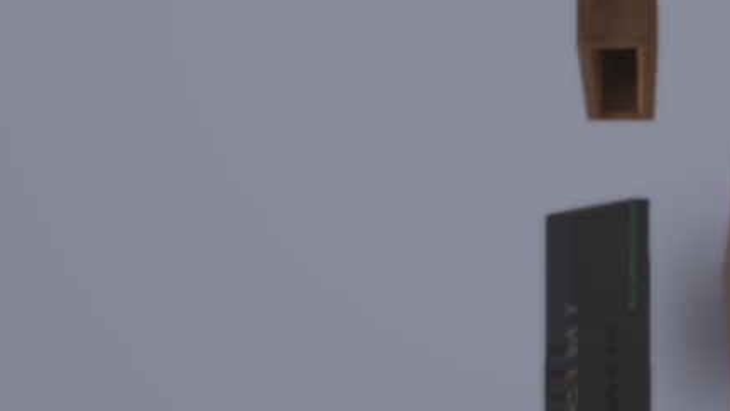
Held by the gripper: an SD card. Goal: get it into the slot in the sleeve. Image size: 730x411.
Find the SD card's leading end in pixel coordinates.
(602, 205)
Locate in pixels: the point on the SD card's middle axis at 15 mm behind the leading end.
(602, 366)
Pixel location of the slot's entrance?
(619, 86)
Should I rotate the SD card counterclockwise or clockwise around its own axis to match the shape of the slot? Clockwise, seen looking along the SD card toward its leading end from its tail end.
Clockwise
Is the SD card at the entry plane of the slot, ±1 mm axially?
No
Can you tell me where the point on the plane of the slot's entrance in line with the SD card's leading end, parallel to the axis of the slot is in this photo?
(601, 79)
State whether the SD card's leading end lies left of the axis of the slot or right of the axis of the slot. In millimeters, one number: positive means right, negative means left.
-1.8
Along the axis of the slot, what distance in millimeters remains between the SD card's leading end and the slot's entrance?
12.5 mm
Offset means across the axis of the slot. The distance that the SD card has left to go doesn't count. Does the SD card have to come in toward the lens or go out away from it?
out
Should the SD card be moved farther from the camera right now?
Yes
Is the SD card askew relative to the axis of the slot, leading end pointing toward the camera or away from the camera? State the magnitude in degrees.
Toward, 14 degrees
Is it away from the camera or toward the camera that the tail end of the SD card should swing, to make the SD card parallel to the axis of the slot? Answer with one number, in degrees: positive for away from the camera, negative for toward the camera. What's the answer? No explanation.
-14
